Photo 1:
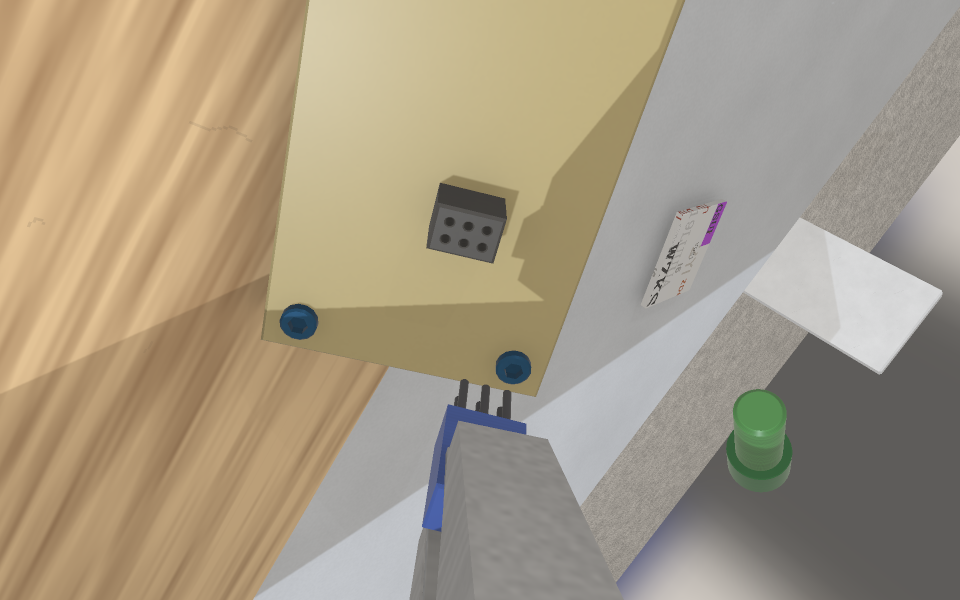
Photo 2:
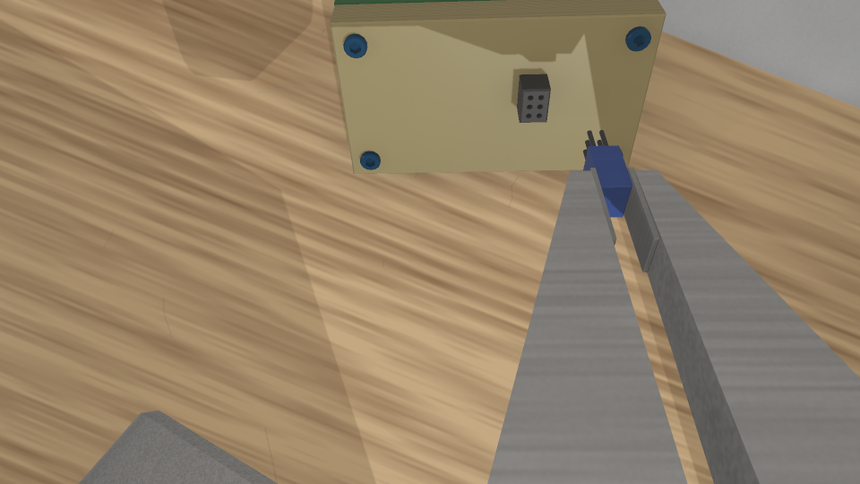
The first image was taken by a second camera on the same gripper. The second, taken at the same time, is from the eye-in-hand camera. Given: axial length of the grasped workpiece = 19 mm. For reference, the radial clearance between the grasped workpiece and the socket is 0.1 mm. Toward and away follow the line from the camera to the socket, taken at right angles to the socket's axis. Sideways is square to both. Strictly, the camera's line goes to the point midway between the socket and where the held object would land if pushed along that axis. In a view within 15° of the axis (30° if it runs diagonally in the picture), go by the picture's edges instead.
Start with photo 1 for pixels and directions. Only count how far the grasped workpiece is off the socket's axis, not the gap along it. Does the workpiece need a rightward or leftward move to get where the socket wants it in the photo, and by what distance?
Leftward, 2 mm
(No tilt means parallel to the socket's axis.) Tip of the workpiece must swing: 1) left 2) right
1
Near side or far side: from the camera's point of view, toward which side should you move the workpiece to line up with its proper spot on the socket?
Near side
